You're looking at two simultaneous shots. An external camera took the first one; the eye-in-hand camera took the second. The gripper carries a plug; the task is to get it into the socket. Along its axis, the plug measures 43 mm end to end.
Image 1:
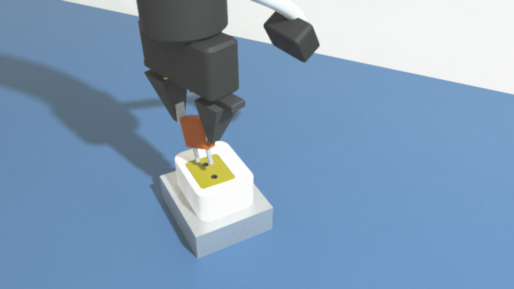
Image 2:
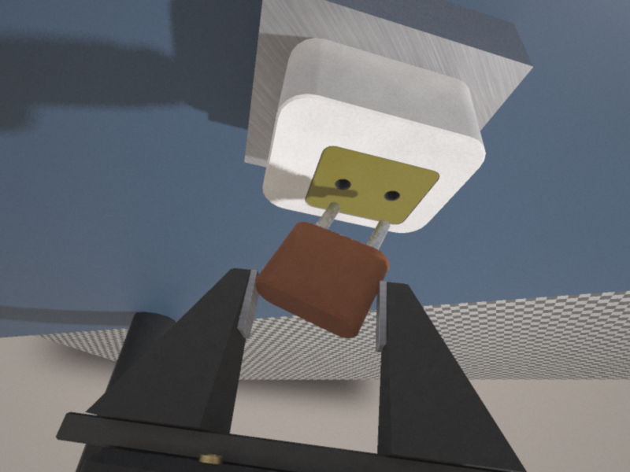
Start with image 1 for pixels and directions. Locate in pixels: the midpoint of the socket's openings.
[209, 170]
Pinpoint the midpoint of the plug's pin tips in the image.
[204, 163]
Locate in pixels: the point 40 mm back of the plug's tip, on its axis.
[194, 120]
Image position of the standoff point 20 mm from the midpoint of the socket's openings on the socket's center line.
[208, 153]
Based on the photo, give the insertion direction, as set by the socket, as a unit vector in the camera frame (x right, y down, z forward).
[-0.02, 0.80, 0.61]
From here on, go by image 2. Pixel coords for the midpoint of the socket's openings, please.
[367, 190]
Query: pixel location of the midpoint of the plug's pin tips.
[359, 214]
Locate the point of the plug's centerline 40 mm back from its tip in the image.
[306, 302]
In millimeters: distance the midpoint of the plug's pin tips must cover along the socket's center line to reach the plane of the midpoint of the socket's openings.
8.8 mm
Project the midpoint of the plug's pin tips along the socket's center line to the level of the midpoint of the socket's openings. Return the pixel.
[360, 195]
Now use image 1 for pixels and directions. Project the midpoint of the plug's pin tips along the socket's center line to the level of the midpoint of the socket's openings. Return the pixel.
[205, 170]
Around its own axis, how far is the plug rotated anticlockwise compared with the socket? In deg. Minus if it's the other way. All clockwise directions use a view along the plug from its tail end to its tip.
16
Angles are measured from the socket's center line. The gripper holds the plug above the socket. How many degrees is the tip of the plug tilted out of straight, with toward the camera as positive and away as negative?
+22°
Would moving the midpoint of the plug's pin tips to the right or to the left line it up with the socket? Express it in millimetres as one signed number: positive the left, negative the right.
-4.1
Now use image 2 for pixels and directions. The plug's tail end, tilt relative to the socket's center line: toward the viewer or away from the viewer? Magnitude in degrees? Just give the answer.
Toward, 8°
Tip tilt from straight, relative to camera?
8° away from the camera.
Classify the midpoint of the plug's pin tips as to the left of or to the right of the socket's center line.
Left
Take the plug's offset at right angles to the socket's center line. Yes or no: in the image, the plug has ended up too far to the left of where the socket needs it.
Yes
